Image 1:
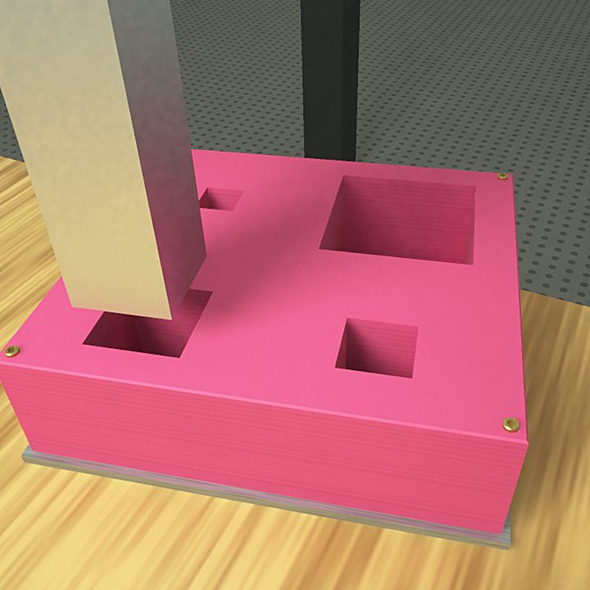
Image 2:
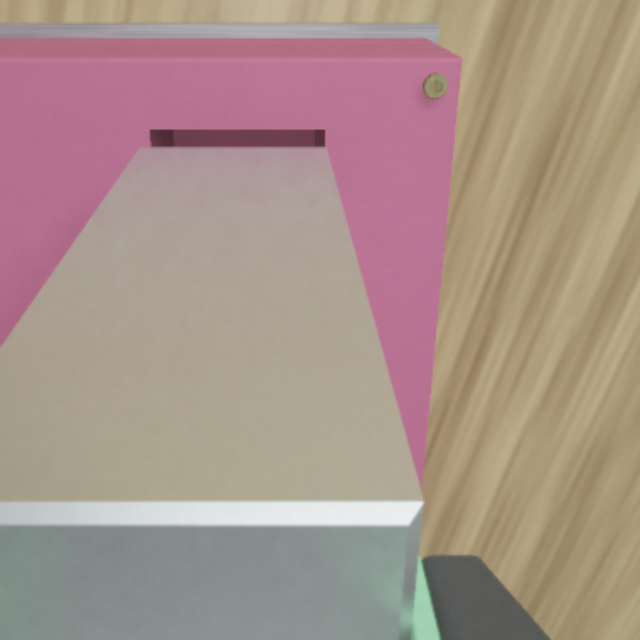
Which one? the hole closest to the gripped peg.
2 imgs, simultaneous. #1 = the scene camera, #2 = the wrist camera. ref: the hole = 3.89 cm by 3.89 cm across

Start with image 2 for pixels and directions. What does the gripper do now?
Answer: It's lined up and straight, so guide it straight in.
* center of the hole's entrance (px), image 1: (150, 316)
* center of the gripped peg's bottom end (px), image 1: (142, 282)
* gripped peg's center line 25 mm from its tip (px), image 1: (130, 227)
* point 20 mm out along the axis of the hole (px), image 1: (140, 276)
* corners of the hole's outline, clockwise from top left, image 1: (124, 280), (213, 291), (179, 358), (81, 344)
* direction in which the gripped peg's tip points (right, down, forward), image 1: [0.03, 0.77, 0.64]
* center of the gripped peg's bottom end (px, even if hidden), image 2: (235, 237)
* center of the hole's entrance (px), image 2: (239, 217)
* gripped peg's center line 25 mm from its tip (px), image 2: (230, 274)
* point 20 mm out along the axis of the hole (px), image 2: (235, 241)
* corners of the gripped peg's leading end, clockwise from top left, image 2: (146, 152), (320, 152), (316, 315), (157, 315)
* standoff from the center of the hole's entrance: 17.0 mm
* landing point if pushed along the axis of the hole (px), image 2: (238, 217)
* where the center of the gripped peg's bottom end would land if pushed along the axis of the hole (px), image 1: (150, 316)
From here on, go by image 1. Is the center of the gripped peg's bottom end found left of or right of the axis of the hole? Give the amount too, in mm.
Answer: 0.2 mm right
